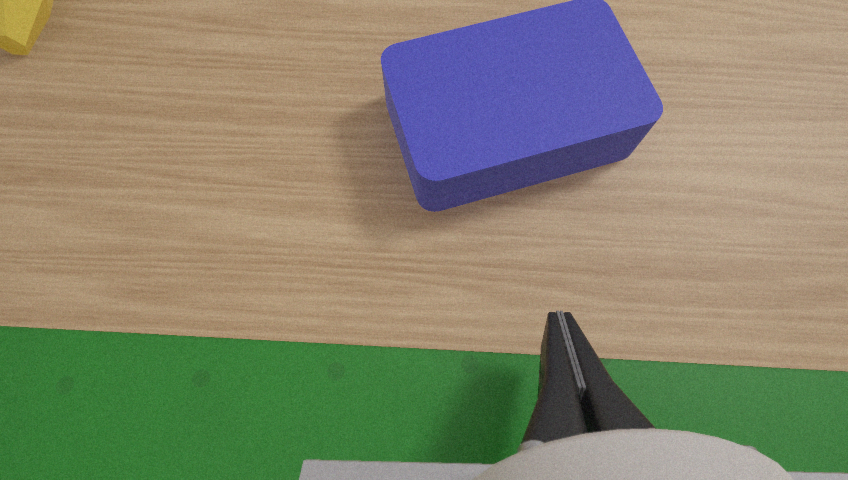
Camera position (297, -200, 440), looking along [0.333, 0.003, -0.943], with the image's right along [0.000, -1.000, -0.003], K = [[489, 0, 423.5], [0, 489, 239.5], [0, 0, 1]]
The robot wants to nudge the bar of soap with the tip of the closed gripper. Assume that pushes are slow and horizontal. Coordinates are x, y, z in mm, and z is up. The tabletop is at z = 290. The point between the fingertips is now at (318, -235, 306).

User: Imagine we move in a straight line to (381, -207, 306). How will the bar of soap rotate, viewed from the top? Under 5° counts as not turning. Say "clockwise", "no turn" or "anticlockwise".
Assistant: clockwise

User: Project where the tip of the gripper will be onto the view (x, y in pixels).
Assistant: (449, 129)

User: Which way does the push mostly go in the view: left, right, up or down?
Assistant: up

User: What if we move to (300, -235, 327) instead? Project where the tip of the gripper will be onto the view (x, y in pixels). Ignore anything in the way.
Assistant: (586, 396)
